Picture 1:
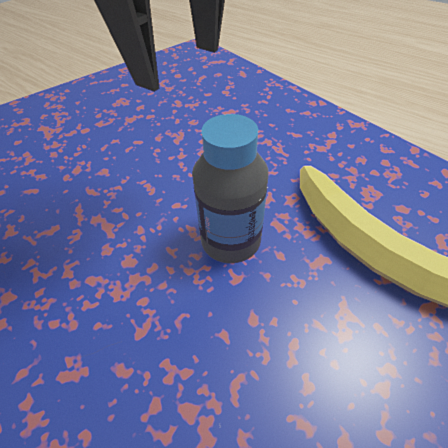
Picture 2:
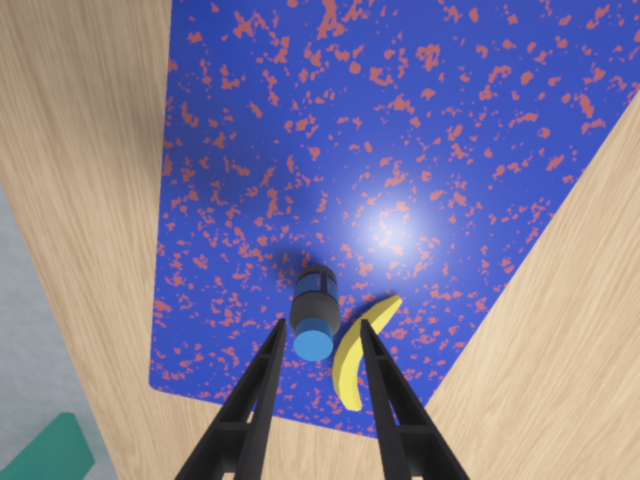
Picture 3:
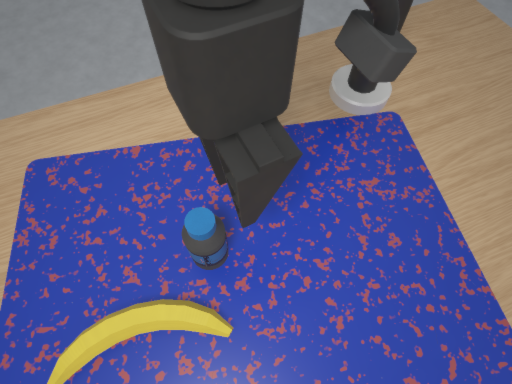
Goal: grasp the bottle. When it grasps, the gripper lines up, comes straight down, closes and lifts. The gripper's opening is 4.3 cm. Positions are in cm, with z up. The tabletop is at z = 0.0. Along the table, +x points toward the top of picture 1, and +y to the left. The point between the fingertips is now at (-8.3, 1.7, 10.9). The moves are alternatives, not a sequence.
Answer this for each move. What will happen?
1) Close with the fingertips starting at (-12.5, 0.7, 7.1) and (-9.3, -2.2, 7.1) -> It's held firmly, and lifts cleanly.
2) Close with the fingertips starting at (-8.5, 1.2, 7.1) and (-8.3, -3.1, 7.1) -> The fingers miss it, and close on air.
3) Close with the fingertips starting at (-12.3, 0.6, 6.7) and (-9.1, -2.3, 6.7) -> It's held firmly, and lifts cleanly.
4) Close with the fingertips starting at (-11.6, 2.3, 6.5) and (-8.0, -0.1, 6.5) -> It slips out as the fingers close.
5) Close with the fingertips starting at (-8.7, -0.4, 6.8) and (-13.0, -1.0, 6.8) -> It's held firmly, and lifts cleanly.
